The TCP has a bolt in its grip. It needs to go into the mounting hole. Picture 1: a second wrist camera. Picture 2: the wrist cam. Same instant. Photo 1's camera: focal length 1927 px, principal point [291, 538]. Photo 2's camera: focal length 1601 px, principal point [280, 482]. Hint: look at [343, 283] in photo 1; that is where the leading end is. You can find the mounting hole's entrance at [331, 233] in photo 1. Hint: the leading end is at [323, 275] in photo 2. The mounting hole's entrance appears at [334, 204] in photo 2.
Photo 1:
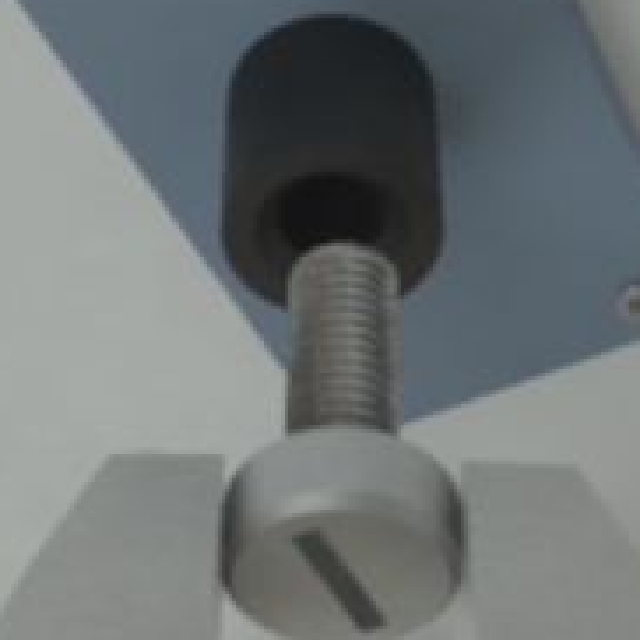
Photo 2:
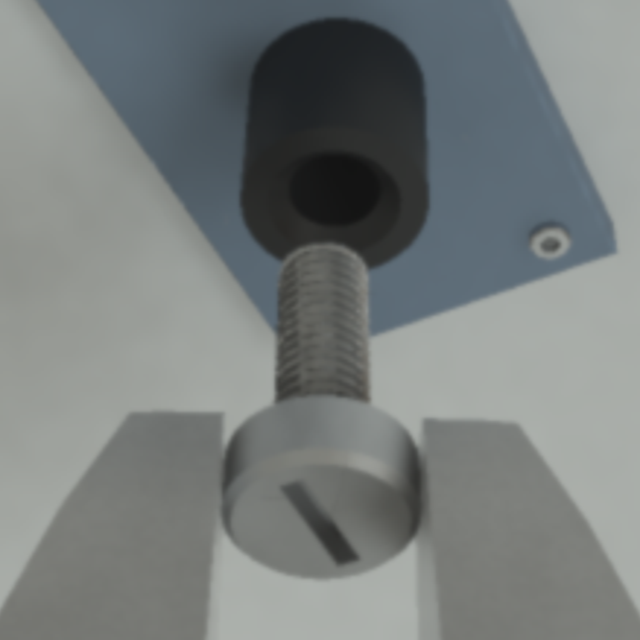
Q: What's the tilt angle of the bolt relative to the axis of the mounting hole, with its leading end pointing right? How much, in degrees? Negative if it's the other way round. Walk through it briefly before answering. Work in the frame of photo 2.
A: Leading end at [323, 275]
20 mm back along its center line: [321, 445]
If it were straight, that would be at [317, 447]
The difference has a component of 3.9 px right
At about 12.73 px/mm, that's 3.9 / 12.73 = 0.3 mm
Its back end leans asin(0.3 / 20) = 1° that way, so its leading end points left
Answer: -1
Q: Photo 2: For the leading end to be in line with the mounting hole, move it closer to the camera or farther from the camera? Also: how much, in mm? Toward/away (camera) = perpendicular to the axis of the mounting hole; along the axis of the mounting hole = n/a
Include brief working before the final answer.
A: Photo 2: leading end at [323, 275], mounting hole at [334, 204]
Photo 1: leading end at [343, 283], mounting hole at [331, 233]
Let g be the gap along the axis, d the offset away from photo 2's camera, and s the offset to the right in photo 2
s ≈ -0.8 mm
In photo 2 it looks 6.1 mm out along the axis: 0.64 g + 0.77 d = 6.1
In photo 1 it looks 3.5 mm out along the axis: 0.63 g - 0.77 d - 0.02 s = 3.5
Solving: g = 7.5 mm, d = 1.6 mm
Answer: 1.6 mm closer
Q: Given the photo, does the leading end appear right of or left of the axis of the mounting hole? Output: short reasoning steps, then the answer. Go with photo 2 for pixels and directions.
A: Leading end at [323, 275], mounting hole at [334, 204]
Gap along the axis ≈ 7.6 mm
Pushed straight in, it lands at [325, 218]
Its miss has a component of 8.7 px left
Scale that way ≈ 11.18 px/mm
Offset = 8.7 / 11.18 = 0.8 mm
Answer: Left
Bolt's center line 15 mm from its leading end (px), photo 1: [342, 433]
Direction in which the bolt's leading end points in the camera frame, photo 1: [0.02, -0.75, 0.66]
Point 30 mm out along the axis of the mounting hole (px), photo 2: [327, 456]
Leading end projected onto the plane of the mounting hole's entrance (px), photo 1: [342, 216]
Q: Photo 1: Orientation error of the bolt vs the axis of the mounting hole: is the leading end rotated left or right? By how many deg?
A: 1° right
